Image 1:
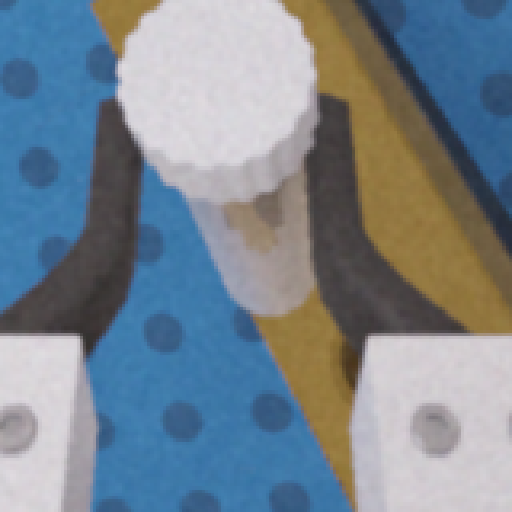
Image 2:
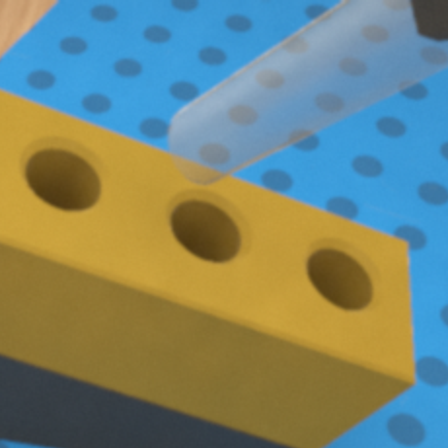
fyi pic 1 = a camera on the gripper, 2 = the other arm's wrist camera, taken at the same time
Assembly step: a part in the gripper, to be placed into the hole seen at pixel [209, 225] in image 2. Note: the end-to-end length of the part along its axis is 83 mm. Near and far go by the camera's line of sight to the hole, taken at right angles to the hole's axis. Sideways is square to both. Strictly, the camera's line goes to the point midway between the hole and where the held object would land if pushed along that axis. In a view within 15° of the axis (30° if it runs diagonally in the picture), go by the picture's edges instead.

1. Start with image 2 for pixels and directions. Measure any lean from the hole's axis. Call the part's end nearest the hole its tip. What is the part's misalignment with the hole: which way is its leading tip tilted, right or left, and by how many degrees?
Left, 20.4 degrees
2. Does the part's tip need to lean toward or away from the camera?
It needs to lean toward the camera.
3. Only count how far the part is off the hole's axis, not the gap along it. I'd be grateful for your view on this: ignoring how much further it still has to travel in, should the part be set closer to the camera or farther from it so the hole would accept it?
closer
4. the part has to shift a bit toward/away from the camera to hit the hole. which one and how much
toward, 3.0 mm
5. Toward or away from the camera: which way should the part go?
Toward the camera
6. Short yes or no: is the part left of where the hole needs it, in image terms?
Yes
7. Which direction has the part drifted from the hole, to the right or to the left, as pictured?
It has drifted to the left.
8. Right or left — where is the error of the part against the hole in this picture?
Left
